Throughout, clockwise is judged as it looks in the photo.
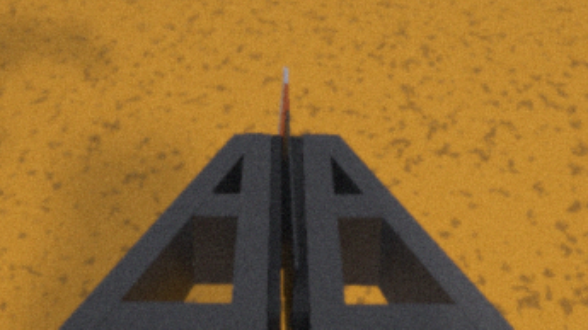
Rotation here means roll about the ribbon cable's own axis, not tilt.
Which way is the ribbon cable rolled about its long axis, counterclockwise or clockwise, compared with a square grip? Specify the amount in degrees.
clockwise, 4°
